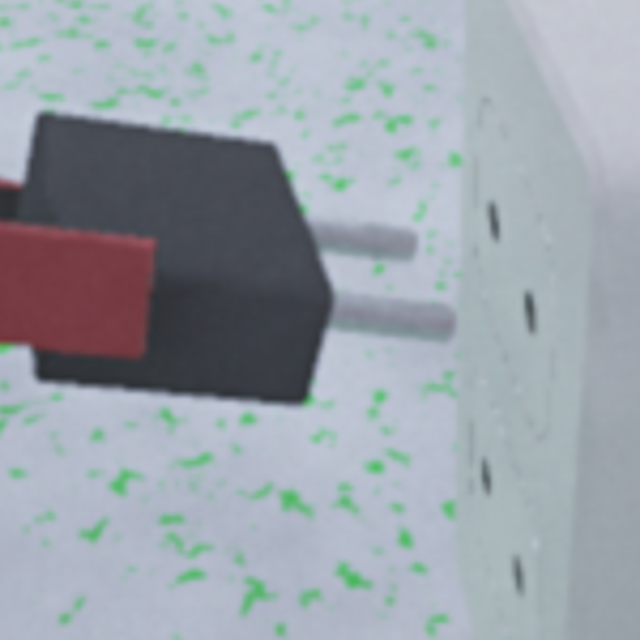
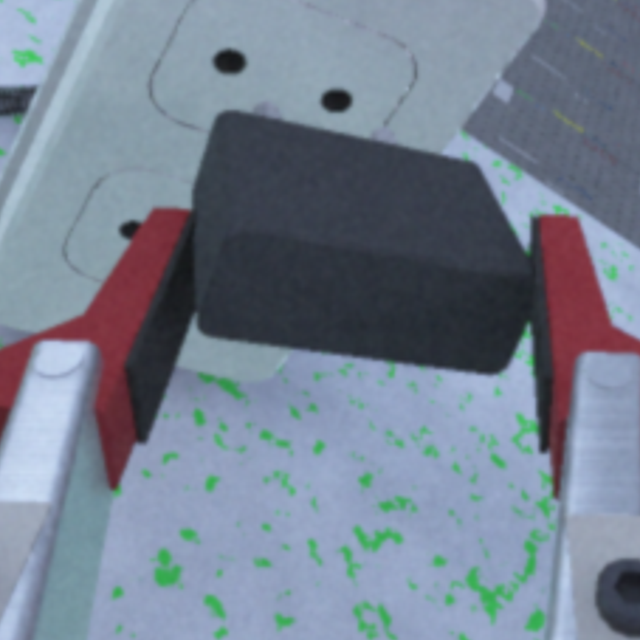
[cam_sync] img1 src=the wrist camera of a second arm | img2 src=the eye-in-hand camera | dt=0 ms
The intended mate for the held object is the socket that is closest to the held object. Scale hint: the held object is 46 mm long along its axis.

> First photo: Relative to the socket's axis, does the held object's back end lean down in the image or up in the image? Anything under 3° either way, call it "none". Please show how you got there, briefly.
Tip at (431, 283)
30 mm back along its center line: (180, 254)
If it were straight, that would be at (175, 313)
The difference has a component of 57.2 px up in the image
At about 8.81 px/mm, that's 57.2 / 8.81 = 6.5 mm
Its back end leans asin(6.5 / 30) = 13° that way, so its tip points down in the image
=> Up
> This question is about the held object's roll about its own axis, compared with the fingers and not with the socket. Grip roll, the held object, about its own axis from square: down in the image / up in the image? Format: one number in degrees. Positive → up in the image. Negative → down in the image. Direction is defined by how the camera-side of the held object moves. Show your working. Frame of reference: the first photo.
Across its tip, its midline runs from (427, 299) to (436, 268)
Square in the fingers, that would run from (429, 301) to (434, 266)
So it's rolled about 20° down in the image
=> -20
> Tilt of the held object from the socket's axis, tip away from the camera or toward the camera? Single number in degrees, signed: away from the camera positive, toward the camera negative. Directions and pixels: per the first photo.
10
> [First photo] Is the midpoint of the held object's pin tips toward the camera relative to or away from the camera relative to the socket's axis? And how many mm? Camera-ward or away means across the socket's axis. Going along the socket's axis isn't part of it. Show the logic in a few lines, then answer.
The first photo: tip at (431, 283), socket at (511, 265)
The second photo: tip at (324, 125), socket at (284, 81)
Let g be the gap along the axis, d the offset away from the first photo's camera, and s the offset downward in the first photo
s ≈ 1.1 mm
In the first photo it looks 9.5 mm out along the axis: 0.98 g + 0.21 d = 9.5
In the second photo it looks 6.4 mm across the axis (right is positive): -0.97 d + 0.24 s = 6.4
Solving: g = 11.0 mm, d = -6.3 mm
=> Toward, 6.3 mm
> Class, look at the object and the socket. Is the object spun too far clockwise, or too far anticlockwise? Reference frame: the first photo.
anticlockwise
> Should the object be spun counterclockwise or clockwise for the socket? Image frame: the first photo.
Clockwise
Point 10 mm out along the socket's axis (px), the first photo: (430, 274)
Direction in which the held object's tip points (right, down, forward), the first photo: [0.95, 0.12, 0.30]
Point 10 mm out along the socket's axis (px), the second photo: (283, 122)
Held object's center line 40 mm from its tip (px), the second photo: (368, 276)
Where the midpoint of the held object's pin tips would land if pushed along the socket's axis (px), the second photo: (324, 80)
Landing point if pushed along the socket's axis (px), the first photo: (523, 273)
